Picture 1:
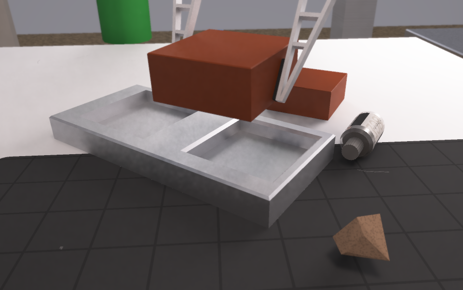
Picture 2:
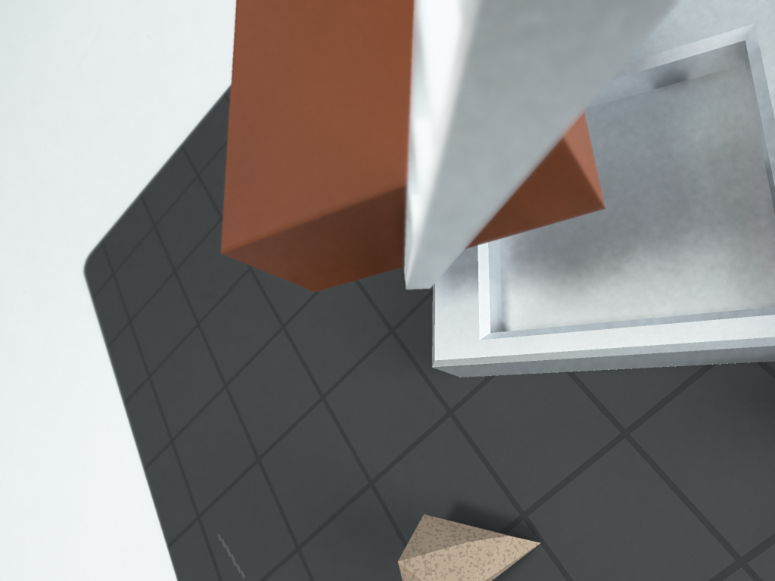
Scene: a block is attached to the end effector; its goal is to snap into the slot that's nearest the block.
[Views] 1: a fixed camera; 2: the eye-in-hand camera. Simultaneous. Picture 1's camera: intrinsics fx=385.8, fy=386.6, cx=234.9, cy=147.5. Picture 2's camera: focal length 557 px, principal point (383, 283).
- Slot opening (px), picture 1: (253, 143)
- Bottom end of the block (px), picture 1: (227, 92)
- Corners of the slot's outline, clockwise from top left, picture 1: (185, 150), (240, 116), (318, 137), (271, 179)
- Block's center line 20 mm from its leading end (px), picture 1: (226, 54)
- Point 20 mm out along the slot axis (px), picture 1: (254, 113)
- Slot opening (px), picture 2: (610, 189)
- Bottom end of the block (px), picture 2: (428, 124)
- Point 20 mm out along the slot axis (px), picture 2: (591, 147)
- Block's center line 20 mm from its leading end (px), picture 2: (369, 62)
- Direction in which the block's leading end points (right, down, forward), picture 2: [0.54, 0.27, 0.80]
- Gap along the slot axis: 41.0 mm
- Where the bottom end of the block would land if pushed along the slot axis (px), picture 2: (503, 208)
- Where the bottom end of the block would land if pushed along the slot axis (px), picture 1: (229, 160)
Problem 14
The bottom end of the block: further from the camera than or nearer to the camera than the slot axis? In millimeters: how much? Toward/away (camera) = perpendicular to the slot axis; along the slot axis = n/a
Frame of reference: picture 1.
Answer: Nearer, 20.6 mm
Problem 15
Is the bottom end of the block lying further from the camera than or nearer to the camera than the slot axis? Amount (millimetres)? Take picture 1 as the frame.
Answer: Nearer, 20.6 mm
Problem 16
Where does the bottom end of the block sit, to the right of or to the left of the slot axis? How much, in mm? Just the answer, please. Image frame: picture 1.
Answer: Left, 14.6 mm
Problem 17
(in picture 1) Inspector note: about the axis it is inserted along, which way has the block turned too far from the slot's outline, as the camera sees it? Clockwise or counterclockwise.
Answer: counterclockwise
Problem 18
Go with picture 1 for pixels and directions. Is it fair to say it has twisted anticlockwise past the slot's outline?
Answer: Yes
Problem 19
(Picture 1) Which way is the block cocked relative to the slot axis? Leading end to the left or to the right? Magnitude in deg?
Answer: Right, 1°
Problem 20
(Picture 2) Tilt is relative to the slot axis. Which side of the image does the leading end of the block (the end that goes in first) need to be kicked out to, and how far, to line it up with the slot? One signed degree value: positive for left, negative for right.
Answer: 2°
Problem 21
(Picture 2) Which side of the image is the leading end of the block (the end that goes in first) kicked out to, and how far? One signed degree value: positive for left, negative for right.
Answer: -2°
